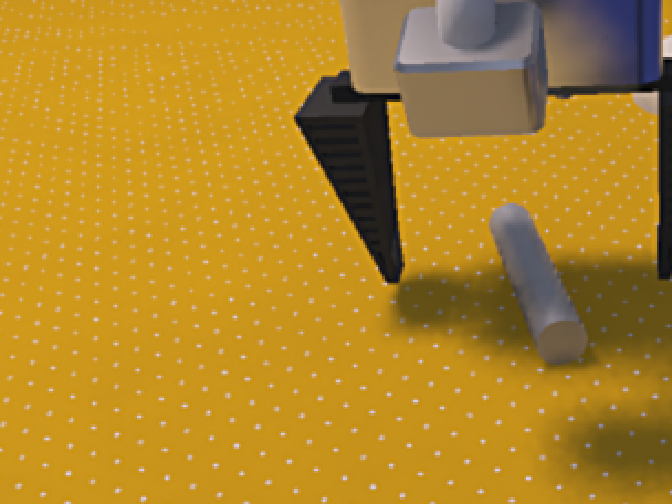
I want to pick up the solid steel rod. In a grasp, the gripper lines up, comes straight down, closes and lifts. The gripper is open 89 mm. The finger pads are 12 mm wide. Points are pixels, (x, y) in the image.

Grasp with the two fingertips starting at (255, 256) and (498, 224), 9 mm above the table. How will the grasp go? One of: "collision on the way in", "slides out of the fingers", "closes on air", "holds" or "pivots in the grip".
collision on the way in
